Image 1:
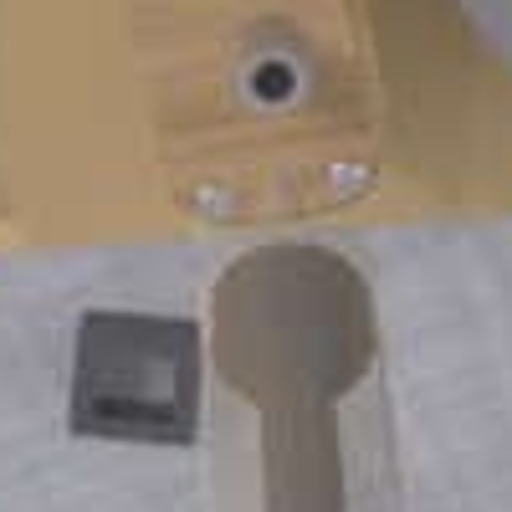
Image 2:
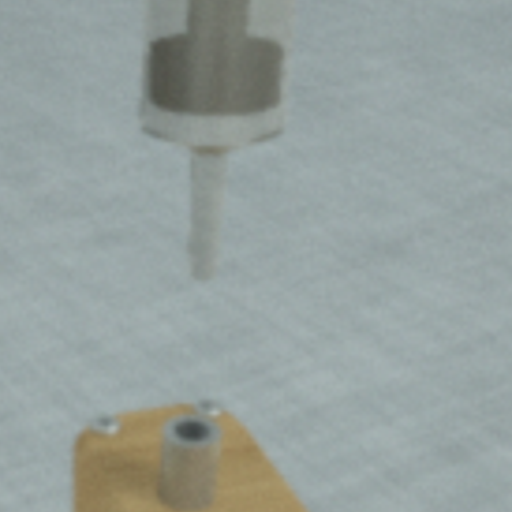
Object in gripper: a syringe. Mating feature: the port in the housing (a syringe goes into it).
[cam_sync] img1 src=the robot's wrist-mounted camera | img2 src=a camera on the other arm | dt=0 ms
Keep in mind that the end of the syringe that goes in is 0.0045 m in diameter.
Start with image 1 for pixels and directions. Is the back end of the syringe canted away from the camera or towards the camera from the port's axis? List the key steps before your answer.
Tip at (280, 186)
50 mm back along its center line: (304, 496)
If it were straight, that would be at (303, 450)
The difference has a component of 48.2 px away from the camera
At about 9.45 px/mm, that's 48.2 / 9.45 = 5.1 mm
Its back end leans asin(5.1 / 50) = 6° that way, so its tip points towards the camera
Answer: Away
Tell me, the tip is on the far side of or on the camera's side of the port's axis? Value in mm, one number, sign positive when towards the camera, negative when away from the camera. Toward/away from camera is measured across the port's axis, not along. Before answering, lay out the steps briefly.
Image 1: tip at (280, 186), port at (273, 81)
Image 2: tip at (202, 274), port at (192, 430)
Let g be the gap along the axis, d the offset away from image 1's camera, and s the offset to the right in image 1
s ≈ -0.2 mm
In image 1 it looks 11.1 mm out along the axis: 0.41 g + 0.91 d = 11.1
In image 2 it looks 20.0 mm out along the axis: 0.84 g + 0.52 d - 0.17 s = 20.0
Solving: g = 22.5 mm, d = 2.1 mm
Answer: -2.1
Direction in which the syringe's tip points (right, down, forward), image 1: [-0.03, -0.70, 0.71]
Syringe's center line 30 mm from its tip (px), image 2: (217, 30)
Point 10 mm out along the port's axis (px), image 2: (197, 367)
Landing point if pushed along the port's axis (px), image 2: (189, 422)
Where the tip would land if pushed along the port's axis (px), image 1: (273, 98)
